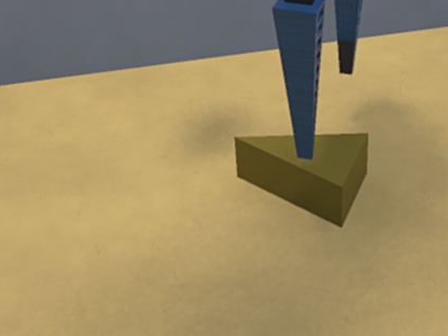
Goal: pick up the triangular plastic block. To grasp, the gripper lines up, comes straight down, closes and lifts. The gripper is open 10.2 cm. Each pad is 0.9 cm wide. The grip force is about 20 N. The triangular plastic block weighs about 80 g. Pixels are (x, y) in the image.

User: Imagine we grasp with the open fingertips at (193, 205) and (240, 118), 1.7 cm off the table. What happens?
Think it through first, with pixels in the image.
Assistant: Way in: clear.
Between the pads: nothing. They close 0.6 cm to the side of it.
Answer: The fingers miss it, and close on air.
